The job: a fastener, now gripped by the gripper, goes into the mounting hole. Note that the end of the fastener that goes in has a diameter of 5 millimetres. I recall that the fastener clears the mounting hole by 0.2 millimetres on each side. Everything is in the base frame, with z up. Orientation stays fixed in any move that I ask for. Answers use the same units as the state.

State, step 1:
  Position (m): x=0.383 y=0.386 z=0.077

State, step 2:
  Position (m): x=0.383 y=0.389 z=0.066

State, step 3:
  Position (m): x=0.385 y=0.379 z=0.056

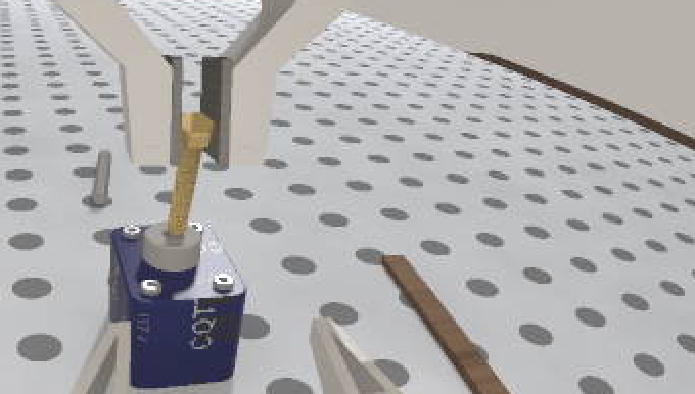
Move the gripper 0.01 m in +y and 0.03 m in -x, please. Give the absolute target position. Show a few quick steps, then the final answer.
Now at x=0.385 y=0.379 z=0.056
Move by x=-0.030 y=0.010 z=0.000
x: 0.385 - 0.030 = 0.355
y: 0.379 + 0.010 = 0.389
z: 0.056 + 0.000 = 0.056
Final answer: x=0.355 y=0.389 z=0.056

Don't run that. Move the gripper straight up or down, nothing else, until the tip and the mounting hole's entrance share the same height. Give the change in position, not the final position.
x=0.000 y=0.000 z=-0.001

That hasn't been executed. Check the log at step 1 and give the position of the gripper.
x=0.383 y=0.386 z=0.077
